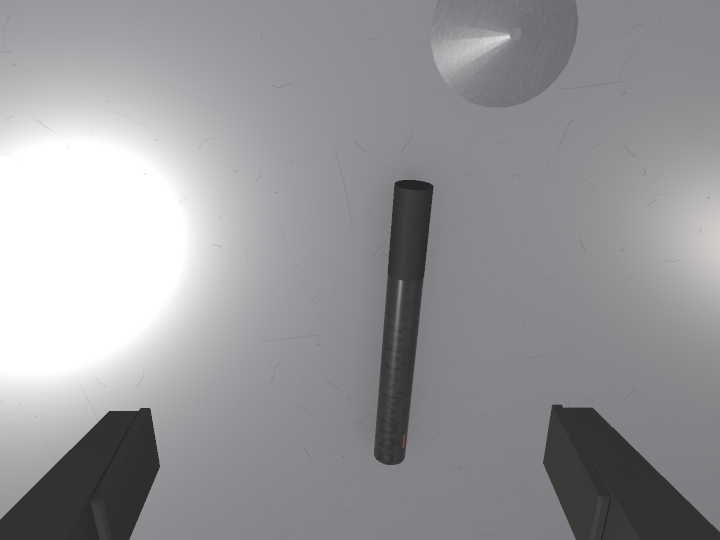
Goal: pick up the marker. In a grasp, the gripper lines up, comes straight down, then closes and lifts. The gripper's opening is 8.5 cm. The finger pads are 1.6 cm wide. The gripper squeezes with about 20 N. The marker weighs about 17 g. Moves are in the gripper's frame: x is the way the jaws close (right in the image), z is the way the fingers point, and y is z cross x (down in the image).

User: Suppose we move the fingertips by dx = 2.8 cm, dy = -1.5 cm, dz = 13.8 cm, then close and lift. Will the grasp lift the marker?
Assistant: Yes.

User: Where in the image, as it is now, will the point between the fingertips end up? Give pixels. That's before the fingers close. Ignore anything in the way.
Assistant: (416, 192)

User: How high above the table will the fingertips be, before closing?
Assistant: 0.5 cm
